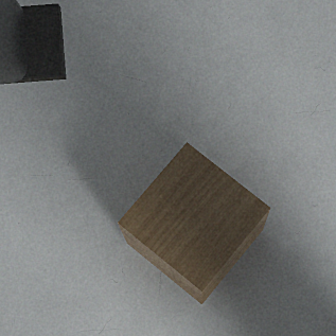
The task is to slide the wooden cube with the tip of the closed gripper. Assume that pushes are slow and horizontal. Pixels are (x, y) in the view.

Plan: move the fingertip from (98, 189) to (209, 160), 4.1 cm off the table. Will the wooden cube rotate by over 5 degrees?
Yes.
